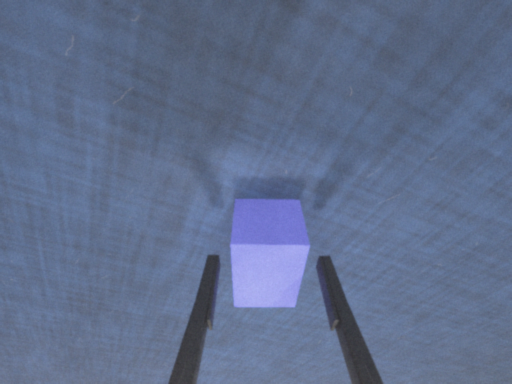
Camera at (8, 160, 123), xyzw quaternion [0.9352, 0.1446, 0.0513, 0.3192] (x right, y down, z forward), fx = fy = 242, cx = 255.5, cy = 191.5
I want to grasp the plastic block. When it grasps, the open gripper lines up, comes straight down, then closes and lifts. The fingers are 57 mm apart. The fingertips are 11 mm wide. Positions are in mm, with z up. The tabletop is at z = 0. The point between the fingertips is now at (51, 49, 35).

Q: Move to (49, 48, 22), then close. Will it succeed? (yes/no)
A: yes
